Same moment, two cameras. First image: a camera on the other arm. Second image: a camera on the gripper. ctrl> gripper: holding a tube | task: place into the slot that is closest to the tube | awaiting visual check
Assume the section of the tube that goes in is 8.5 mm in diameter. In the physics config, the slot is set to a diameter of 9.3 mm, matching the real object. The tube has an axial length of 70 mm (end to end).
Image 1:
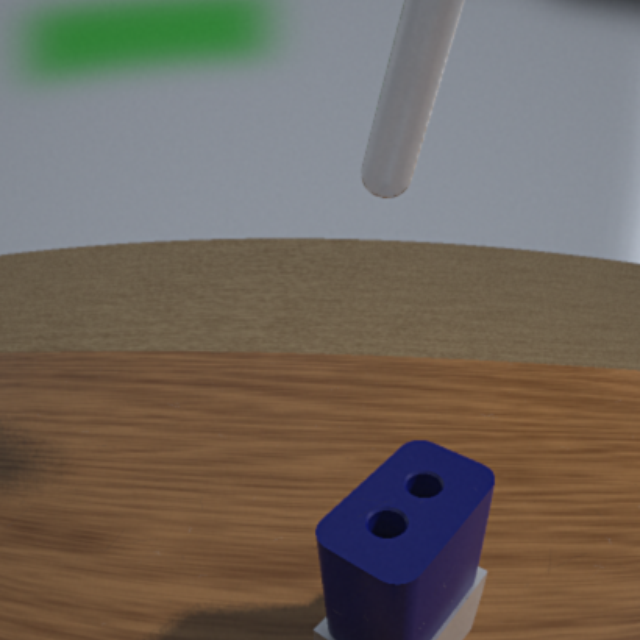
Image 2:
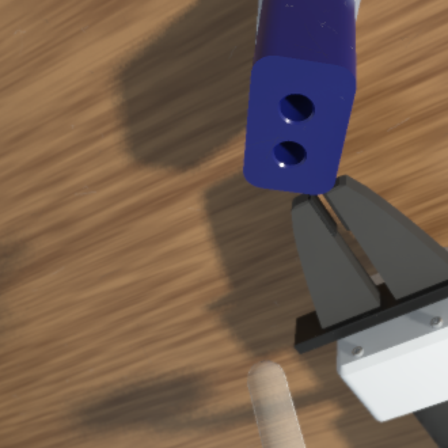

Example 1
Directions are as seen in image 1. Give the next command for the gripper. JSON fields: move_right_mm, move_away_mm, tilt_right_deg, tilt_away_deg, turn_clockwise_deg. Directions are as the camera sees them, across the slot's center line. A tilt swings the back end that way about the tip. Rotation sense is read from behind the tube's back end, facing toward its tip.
{"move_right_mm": 0.8, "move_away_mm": -3.1, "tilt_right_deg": -15, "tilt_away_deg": 8, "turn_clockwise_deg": 0}
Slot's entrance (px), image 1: (386, 522)
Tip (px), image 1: (380, 195)
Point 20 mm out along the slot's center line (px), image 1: (387, 460)
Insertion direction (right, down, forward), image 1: [0.05, 0.80, 0.60]
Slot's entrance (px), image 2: (289, 154)
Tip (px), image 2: (262, 364)
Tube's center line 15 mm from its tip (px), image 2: (277, 421)
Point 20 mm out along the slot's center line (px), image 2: (285, 200)
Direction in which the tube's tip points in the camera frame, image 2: [-0.28, -0.75, 0.60]
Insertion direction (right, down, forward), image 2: [0.01, -0.78, 0.63]
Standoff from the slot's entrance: 76.0 mm
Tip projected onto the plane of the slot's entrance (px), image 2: (282, 148)
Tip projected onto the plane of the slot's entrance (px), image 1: (383, 513)
